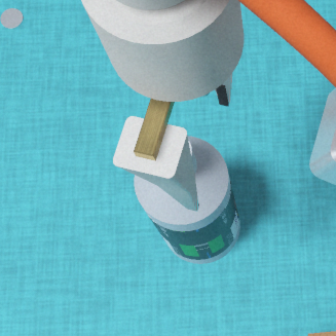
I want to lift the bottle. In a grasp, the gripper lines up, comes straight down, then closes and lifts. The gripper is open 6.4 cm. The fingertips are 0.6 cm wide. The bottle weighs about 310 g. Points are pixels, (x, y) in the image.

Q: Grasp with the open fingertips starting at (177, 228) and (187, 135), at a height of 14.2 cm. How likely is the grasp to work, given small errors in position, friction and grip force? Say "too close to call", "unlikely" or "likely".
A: too close to call
